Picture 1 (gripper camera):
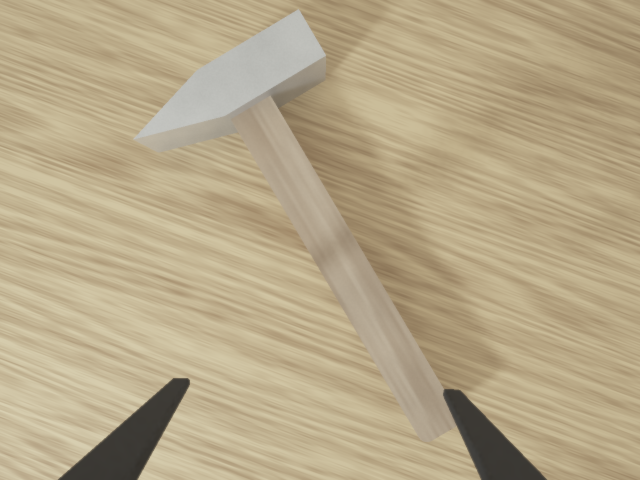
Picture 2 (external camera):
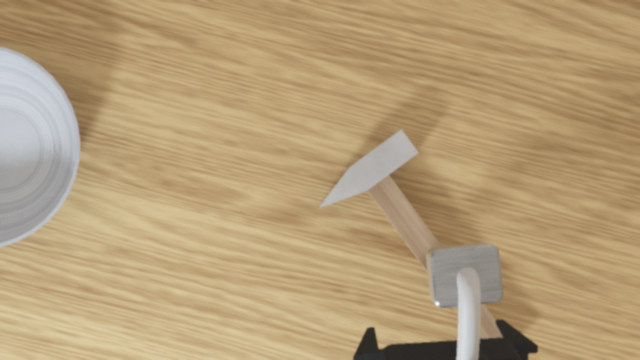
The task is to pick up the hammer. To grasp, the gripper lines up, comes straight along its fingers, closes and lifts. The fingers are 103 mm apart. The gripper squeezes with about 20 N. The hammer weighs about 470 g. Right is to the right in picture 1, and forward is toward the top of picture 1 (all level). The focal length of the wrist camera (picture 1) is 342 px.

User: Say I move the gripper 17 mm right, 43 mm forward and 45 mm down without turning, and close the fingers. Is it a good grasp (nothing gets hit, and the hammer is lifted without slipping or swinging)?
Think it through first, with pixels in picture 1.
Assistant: Open fingertips: [253, 266] and [445, 273]
Their height above the table: 7 mm
Way in: clear.
The fingers overlap it by 13 mm from their tips.
Width at the pads: 31 mm
Once gripped, the pads press on it about 30° from head-on.
Weight: about 470 g
Center of mass: [257, 107]
That's more twist than the pads can resist.
Answer: No
